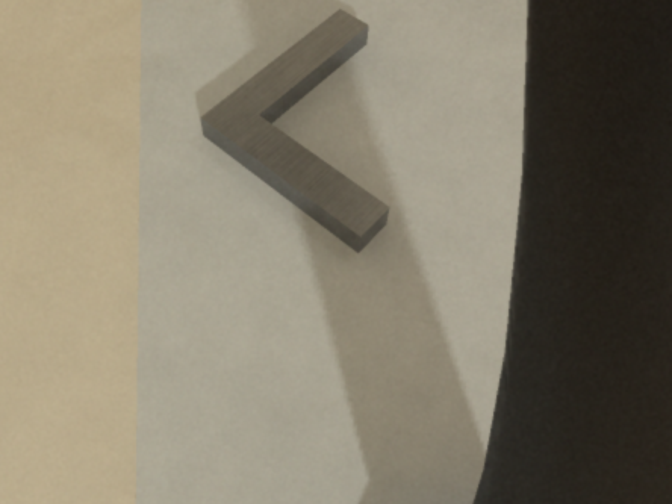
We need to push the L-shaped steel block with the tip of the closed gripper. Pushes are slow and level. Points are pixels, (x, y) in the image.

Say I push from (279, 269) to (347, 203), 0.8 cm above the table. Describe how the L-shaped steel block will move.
It slides, and turns counterclockwise by about 10° (seen from above).
